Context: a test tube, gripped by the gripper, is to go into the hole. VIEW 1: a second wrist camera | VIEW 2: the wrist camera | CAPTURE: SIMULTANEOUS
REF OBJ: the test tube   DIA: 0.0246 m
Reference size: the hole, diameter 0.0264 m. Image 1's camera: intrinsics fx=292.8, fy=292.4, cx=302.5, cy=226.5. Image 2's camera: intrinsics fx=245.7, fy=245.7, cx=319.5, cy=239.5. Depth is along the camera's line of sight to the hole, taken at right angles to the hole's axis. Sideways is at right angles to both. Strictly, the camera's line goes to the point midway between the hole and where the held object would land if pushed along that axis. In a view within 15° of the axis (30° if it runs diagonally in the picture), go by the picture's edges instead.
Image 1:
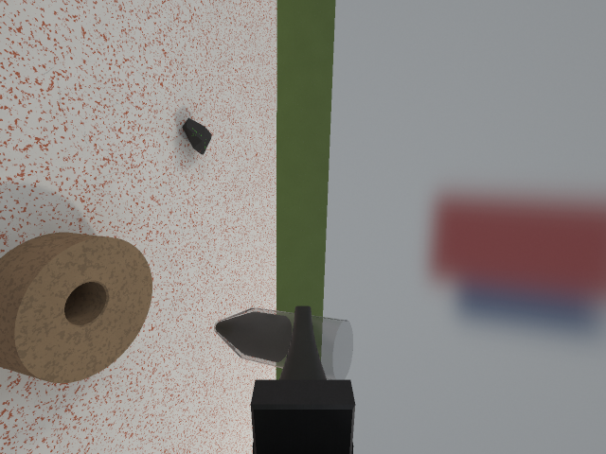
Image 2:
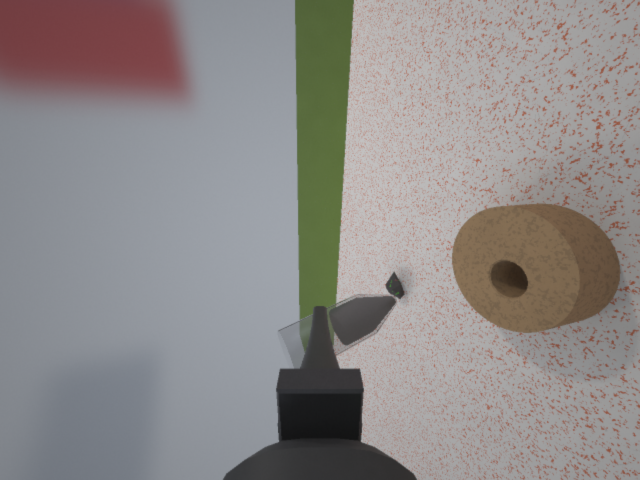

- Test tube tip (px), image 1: [218, 326]
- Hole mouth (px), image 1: [88, 303]
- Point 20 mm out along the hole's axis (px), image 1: [113, 308]
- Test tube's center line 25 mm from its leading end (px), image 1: [255, 333]
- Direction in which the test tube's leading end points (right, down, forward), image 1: [-0.88, 0.02, 0.47]
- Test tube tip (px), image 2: [393, 299]
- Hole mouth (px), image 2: [506, 279]
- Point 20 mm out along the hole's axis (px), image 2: [484, 283]
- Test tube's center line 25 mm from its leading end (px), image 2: [360, 316]
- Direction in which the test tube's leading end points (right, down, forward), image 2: [0.88, -0.30, 0.37]
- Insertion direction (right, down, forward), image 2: [0.96, -0.09, 0.27]
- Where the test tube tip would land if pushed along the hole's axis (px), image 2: [505, 279]
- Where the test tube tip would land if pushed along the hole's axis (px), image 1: [89, 301]

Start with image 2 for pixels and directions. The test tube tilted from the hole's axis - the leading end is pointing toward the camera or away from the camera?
Away

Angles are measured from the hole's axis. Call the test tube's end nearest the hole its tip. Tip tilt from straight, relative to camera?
3° away from the camera.

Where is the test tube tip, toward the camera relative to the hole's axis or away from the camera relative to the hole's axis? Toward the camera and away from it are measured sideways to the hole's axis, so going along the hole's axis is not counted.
Away

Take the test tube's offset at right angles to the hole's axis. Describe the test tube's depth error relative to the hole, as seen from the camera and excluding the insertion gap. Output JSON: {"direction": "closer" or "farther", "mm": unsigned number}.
{"direction": "farther", "mm": 1.3}

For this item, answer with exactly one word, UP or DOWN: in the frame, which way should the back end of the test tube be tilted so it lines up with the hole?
UP

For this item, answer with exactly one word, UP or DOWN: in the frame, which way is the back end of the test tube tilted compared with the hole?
DOWN

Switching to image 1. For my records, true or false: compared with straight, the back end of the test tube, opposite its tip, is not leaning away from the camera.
True

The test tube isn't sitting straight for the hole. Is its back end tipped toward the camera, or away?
Toward
